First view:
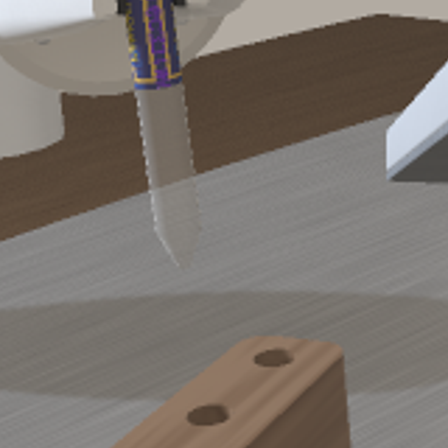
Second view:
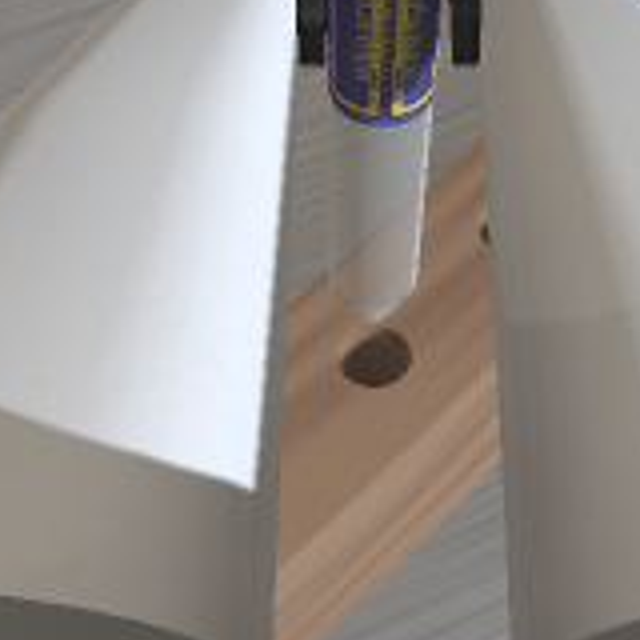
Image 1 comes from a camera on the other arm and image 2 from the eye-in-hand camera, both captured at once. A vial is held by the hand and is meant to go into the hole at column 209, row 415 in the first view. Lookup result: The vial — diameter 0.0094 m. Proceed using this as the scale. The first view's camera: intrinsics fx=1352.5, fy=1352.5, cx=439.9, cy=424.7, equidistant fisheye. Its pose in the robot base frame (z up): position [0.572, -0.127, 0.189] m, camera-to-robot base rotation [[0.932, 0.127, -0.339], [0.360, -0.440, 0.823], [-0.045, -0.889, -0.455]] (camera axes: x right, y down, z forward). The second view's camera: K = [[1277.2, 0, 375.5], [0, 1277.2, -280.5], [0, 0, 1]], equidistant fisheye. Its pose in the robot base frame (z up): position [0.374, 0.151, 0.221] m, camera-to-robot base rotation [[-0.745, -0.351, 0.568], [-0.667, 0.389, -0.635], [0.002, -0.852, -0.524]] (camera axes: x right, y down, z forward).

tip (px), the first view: x=184, y=267
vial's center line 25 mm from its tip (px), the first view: x=167, y=151
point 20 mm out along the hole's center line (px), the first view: x=198, y=326
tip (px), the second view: x=371, y=314
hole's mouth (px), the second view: x=374, y=356
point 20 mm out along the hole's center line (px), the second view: x=374, y=277
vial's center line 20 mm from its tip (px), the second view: x=375, y=211
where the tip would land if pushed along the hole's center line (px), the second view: x=371, y=427
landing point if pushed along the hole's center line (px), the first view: x=201, y=393
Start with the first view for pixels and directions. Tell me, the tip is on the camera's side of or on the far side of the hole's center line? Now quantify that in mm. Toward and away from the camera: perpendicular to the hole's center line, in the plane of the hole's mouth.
11.0 mm to the far side
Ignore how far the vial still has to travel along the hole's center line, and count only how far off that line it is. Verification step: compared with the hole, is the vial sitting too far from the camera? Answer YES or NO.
YES
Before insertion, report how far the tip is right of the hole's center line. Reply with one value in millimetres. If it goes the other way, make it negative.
-1.2
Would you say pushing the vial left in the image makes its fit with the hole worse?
Yes
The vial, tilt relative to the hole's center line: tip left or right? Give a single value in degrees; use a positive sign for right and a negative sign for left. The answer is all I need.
1
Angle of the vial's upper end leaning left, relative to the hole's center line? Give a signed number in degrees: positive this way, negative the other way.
1
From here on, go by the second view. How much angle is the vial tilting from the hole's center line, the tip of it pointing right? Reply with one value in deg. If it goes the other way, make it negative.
-1
